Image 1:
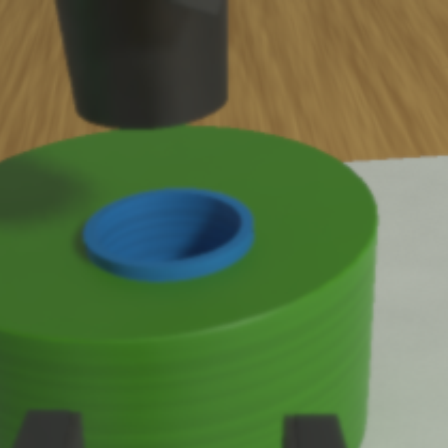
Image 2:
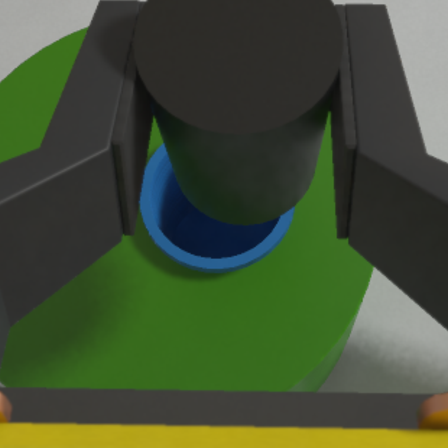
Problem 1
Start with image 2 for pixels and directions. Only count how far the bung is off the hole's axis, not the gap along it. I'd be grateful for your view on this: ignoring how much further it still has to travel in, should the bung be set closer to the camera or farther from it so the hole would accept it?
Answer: farther
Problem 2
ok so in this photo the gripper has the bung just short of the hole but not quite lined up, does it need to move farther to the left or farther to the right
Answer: farther to the left
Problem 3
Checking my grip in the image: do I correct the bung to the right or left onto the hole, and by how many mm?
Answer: Left, 4.7 mm
